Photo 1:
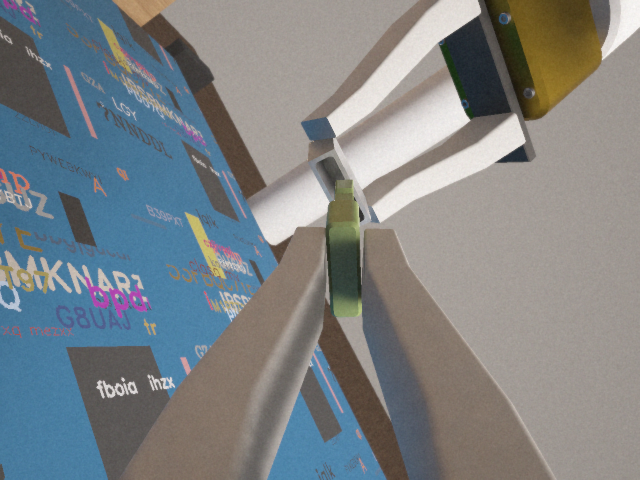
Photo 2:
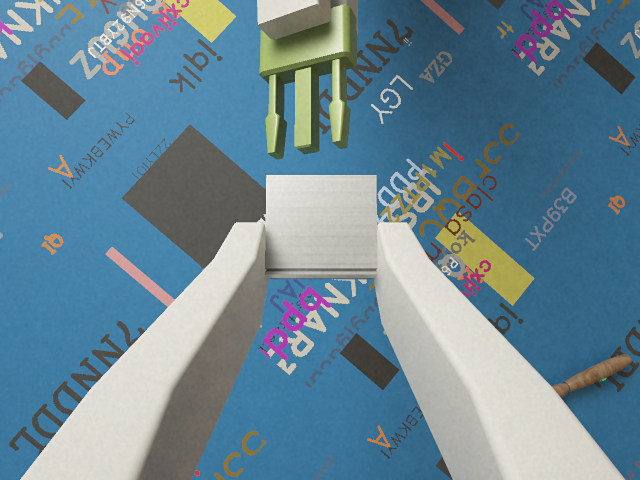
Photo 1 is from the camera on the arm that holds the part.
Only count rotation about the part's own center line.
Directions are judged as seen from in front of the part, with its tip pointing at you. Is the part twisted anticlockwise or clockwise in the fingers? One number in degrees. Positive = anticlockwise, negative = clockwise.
-4
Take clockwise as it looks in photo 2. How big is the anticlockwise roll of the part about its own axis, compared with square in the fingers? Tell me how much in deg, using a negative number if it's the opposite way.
-4
